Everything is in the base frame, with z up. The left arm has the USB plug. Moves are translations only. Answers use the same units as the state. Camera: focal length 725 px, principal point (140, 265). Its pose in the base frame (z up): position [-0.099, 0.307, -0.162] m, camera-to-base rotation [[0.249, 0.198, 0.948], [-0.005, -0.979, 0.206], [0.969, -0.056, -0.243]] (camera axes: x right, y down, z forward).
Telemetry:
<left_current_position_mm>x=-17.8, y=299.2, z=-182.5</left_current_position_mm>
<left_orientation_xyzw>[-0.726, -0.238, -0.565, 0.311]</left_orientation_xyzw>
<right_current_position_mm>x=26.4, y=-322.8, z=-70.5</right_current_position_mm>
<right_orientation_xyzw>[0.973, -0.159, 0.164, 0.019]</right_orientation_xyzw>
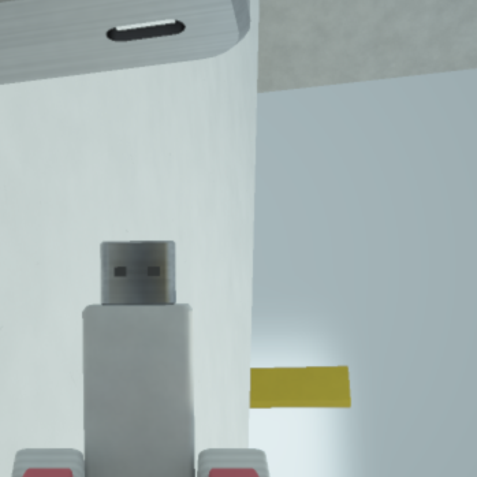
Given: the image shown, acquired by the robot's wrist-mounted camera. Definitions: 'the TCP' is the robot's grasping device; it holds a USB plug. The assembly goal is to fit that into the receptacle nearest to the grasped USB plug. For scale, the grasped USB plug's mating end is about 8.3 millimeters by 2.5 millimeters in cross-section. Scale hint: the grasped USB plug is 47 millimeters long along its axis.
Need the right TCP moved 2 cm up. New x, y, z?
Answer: x=26.4, y=-322.8, z=-50.5
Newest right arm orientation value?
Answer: [0.973, -0.159, 0.164, 0.019]
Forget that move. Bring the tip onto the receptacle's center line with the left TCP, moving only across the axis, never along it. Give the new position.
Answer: x=-21.2, y=299.2, z=-180.6
